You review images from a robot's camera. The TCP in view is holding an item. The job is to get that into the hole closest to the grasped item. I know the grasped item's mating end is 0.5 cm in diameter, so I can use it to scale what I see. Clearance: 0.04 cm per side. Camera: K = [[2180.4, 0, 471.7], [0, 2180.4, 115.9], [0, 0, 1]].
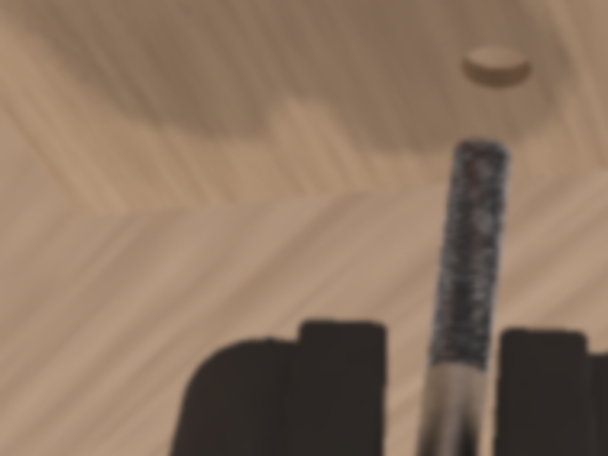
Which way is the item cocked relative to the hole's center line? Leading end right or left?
Right
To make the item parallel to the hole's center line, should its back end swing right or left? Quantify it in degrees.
Right, 2°
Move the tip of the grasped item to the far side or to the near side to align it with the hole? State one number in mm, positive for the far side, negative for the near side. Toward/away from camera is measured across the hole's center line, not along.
0
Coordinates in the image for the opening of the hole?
(496, 68)
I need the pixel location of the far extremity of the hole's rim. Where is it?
(494, 88)
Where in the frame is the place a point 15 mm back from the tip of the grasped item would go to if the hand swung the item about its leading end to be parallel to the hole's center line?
(471, 313)
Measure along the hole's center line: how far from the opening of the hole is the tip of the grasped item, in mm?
8 mm
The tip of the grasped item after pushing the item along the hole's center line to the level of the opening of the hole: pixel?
(489, 68)
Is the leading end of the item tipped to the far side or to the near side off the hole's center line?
Near side
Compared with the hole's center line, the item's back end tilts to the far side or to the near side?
Far side
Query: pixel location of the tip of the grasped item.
(483, 151)
